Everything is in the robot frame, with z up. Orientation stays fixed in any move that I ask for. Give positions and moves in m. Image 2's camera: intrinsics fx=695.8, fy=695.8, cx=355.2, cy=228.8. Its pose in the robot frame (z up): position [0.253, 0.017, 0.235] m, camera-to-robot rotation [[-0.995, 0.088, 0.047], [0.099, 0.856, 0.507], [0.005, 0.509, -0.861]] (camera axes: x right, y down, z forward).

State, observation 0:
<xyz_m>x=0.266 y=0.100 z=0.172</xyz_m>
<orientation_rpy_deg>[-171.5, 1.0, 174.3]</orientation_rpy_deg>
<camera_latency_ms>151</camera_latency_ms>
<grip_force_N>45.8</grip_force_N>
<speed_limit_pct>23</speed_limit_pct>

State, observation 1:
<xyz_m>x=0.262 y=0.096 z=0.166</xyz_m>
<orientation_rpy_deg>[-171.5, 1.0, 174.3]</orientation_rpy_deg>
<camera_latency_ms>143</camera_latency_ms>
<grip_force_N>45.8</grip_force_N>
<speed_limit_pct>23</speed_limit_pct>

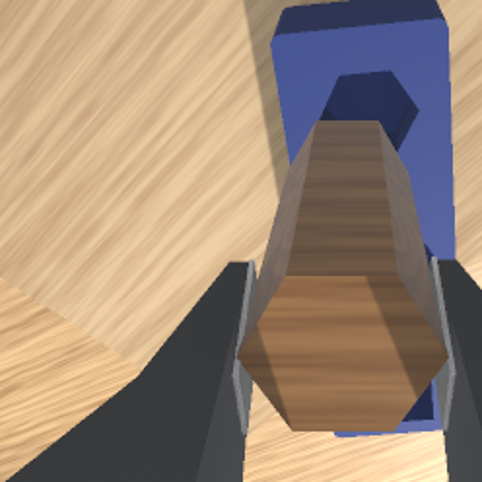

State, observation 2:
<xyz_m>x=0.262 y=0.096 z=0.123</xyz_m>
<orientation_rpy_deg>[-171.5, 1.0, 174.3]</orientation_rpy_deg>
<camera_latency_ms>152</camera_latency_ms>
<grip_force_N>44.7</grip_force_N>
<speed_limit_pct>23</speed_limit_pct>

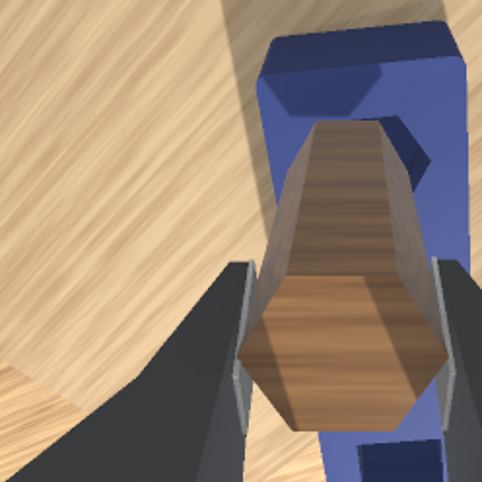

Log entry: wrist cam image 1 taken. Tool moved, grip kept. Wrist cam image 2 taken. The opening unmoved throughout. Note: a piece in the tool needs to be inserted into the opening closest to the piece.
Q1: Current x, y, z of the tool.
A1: x=0.262 y=0.096 z=0.123
